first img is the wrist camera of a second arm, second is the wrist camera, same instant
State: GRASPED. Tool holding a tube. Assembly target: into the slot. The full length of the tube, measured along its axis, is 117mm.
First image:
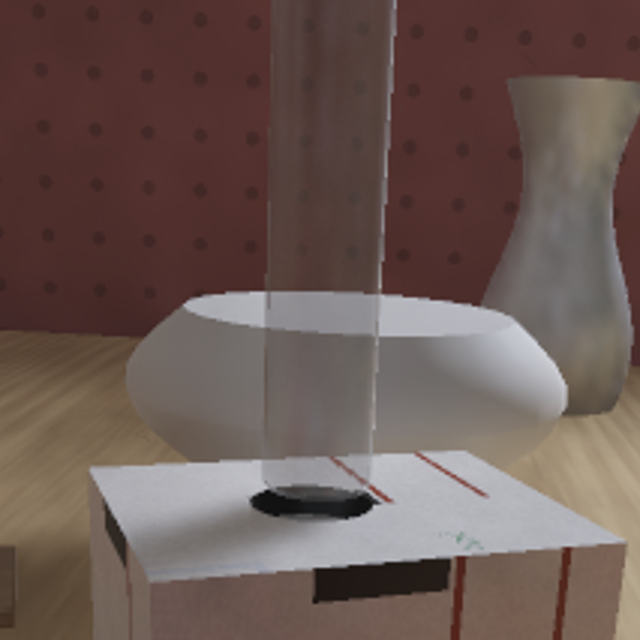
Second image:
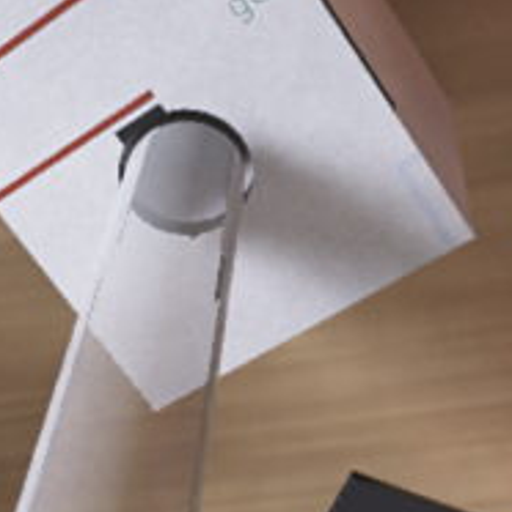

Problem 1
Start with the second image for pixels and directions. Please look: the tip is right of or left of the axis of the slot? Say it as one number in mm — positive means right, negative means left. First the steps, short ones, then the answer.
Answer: Tip at [186, 175], slot at [185, 173]
Gap along the axis ≈ 2.5 mm
Pushed straight in, it lands at [187, 168]
Its miss has a component of 1.4 px right
Scale that way ≈ 7.58 px/mm
Offset = 1.4 / 7.58 = 0.2 mm
=> 0.2
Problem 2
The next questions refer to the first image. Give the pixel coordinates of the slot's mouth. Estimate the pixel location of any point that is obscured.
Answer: [311, 502]
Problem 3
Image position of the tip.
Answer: [316, 486]
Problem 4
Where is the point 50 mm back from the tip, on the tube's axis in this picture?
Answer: [330, 113]
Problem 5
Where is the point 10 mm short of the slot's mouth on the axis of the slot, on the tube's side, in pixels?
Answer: [313, 435]
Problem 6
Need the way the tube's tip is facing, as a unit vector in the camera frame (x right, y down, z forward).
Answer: [-0.05, 0.94, 0.33]
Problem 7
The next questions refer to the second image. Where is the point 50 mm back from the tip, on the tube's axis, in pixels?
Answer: [144, 358]
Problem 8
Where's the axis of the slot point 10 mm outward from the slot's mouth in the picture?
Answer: [178, 203]
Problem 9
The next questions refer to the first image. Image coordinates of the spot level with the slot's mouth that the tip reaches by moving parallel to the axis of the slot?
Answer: [315, 503]
